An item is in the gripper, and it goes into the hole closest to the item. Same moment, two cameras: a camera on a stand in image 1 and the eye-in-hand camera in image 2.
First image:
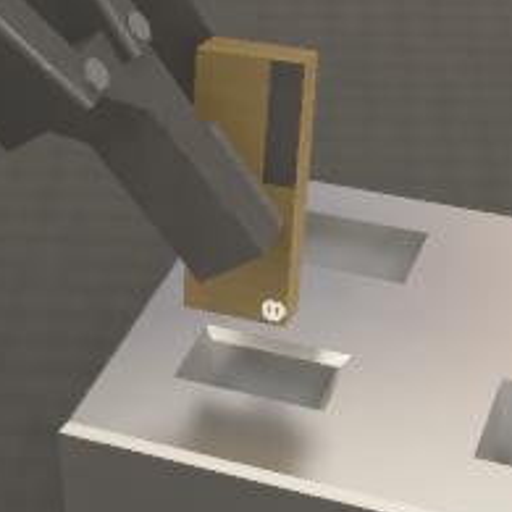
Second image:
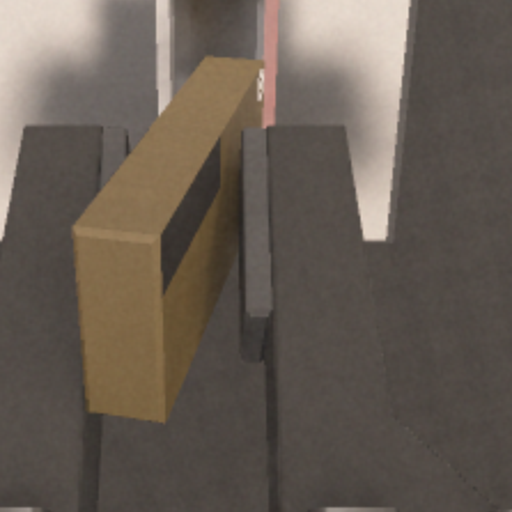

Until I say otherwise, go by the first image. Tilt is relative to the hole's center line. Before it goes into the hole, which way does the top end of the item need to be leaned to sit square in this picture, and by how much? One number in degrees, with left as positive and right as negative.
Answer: 4°
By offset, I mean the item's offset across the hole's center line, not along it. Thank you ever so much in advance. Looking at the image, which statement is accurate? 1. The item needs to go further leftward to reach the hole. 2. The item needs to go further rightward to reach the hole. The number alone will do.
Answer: 2
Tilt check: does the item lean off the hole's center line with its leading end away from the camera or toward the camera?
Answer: toward
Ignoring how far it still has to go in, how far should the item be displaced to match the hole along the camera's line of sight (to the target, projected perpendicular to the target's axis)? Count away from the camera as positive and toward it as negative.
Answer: +1 mm
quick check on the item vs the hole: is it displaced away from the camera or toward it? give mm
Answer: toward the camera, 1 mm
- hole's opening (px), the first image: [262, 366]
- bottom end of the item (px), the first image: [240, 310]
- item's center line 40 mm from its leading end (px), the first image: [256, 71]
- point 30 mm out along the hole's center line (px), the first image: [263, 214]
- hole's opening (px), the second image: [216, 71]
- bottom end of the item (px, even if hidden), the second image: [235, 128]
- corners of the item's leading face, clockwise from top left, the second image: [211, 59], [261, 63], [257, 192], [211, 188]
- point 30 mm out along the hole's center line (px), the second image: [219, 162]
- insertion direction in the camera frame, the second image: [0.00, -0.45, 0.89]
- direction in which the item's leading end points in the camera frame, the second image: [0.23, -0.45, 0.86]
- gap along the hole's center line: 12 mm
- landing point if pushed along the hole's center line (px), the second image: [232, 94]
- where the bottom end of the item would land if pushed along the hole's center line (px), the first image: [240, 369]
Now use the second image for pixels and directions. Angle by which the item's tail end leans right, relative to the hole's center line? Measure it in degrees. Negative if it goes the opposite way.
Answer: -13
